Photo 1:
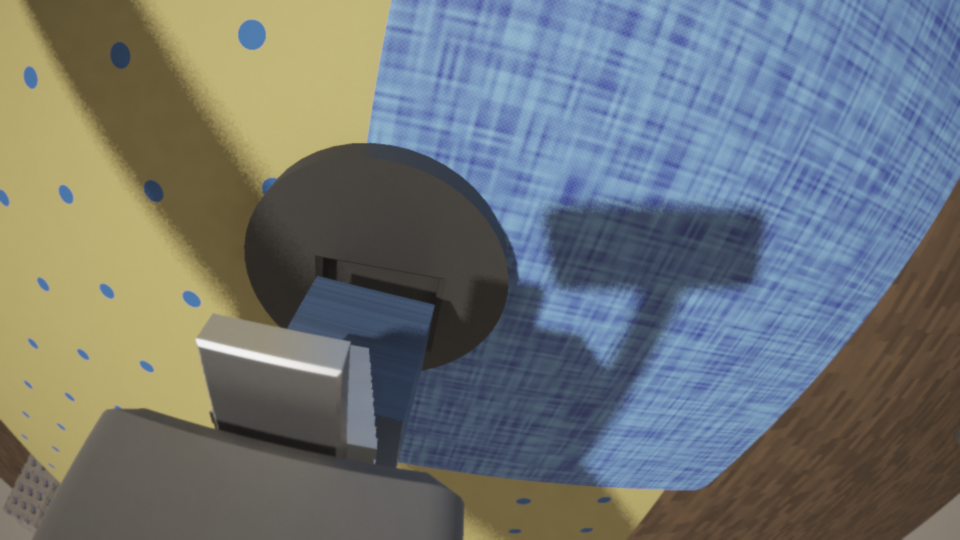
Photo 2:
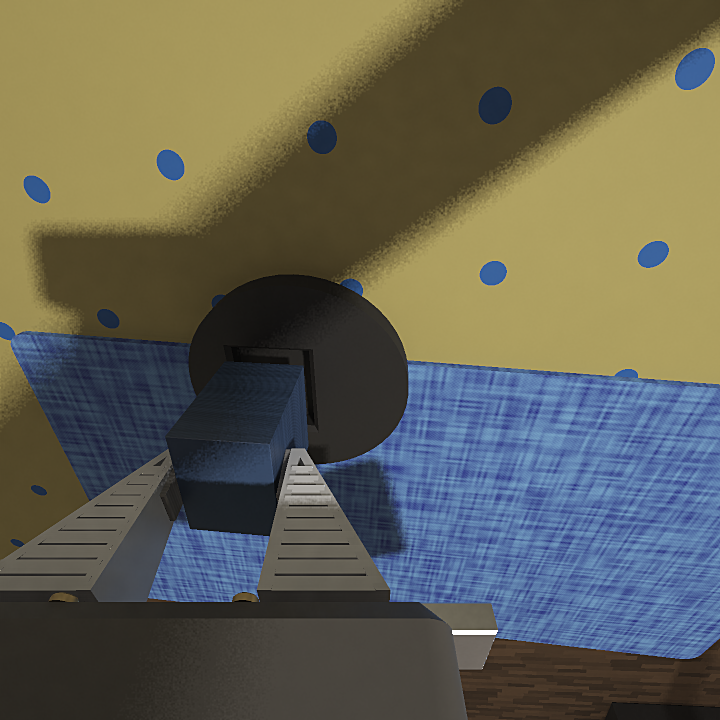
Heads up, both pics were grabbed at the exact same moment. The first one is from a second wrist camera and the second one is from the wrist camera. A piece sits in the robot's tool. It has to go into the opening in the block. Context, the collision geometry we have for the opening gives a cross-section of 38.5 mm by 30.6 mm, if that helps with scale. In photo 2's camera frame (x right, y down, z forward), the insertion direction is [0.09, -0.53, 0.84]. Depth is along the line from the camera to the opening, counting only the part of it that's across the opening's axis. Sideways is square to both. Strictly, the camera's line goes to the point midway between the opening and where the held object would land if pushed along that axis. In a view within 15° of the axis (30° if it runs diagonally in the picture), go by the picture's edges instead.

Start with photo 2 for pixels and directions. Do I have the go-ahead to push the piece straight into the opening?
No. Swing the piece's back end 2 degrees right and 4 degrees away from the camera, pivoting on its leading end. Then slide it straight in.
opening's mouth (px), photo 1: (376, 307)
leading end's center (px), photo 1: (372, 323)
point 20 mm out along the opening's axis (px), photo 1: (364, 350)
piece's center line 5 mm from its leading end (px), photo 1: (367, 334)
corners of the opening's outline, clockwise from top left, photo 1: (321, 261), (439, 282), (426, 347), (321, 328)
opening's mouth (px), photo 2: (273, 391)
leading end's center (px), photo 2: (268, 405)
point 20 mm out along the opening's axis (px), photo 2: (259, 425)
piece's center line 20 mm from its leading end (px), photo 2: (252, 438)
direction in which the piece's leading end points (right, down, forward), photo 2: [0.09, -0.46, 0.88]
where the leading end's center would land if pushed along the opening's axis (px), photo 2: (274, 391)
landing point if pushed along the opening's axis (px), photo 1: (376, 306)
